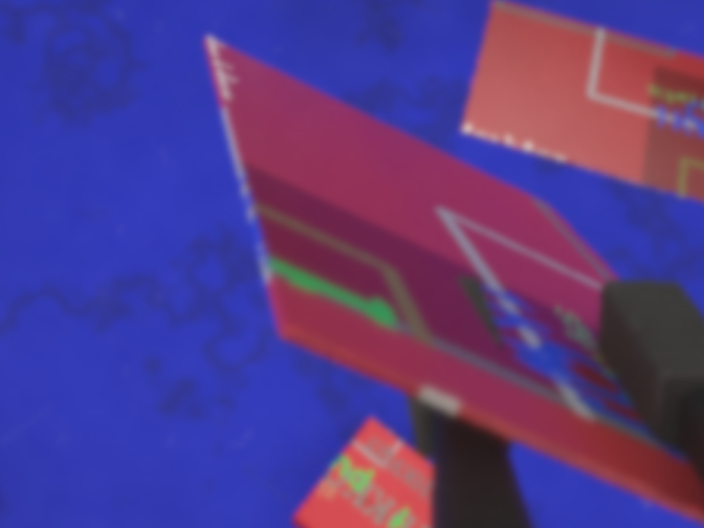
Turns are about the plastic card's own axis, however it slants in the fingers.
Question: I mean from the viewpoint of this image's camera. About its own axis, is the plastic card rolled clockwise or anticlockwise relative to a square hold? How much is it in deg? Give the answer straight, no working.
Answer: 27 degrees clockwise
